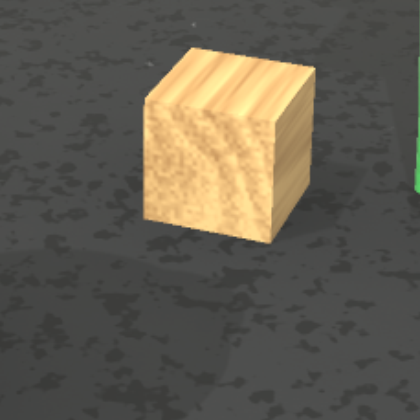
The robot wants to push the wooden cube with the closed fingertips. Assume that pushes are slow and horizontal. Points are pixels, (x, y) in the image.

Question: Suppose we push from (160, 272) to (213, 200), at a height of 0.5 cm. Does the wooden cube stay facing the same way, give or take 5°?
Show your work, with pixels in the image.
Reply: In the image, it goes mostly up.
The center of mass is at (230, 143). Projected to the push's height, it's at (228, 180).
The push's line passes through the center of mass.
Pushing up, through the center of mass, slides it with almost no turn.
Answer: Yes.
